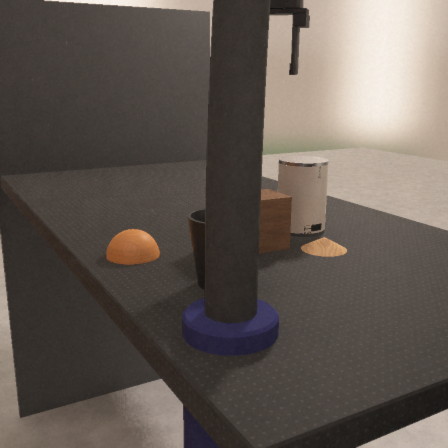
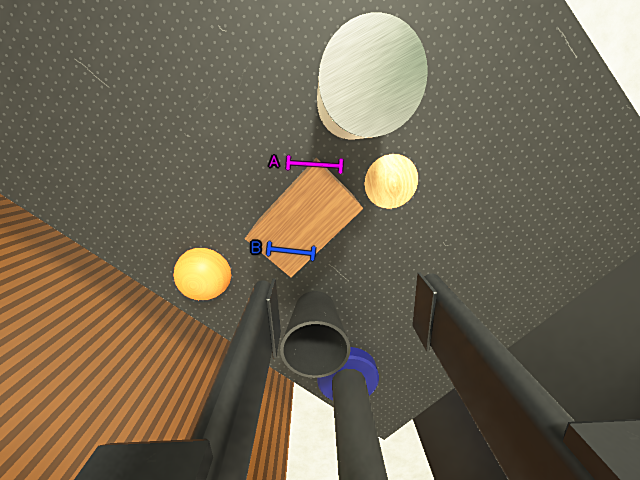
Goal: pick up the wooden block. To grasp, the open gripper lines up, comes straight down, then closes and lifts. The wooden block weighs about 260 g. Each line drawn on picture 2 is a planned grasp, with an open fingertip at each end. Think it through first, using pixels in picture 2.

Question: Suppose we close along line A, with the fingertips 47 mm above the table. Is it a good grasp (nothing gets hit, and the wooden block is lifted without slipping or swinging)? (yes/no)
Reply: Open fingertips: (288, 162) and (340, 166)
Way in: clear.
The fingers overlap it by 26 mm from their tips.
They meet a corner or a slope.
That's too steep for friction to hold.
Answer: no
